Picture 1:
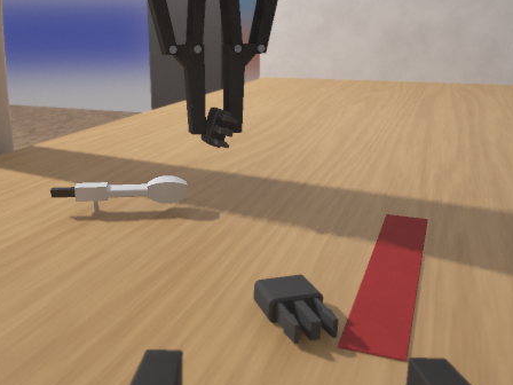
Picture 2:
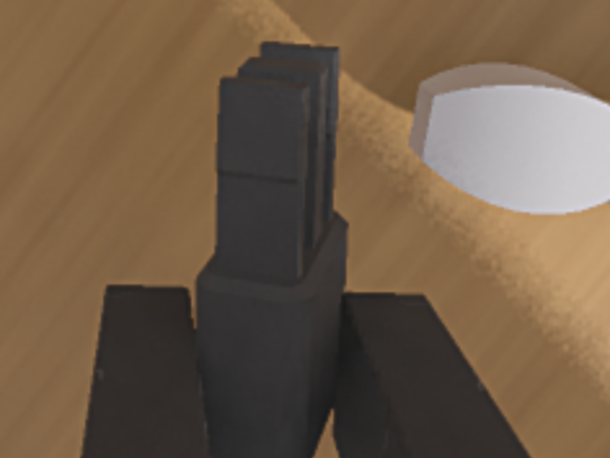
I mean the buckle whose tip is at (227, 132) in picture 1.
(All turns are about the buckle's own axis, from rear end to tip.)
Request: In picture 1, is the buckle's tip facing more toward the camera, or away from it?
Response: toward

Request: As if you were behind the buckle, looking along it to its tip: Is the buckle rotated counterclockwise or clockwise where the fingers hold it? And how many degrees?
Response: counterclockwise, 20°

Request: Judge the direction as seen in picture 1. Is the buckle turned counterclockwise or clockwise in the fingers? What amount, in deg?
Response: clockwise, 20°
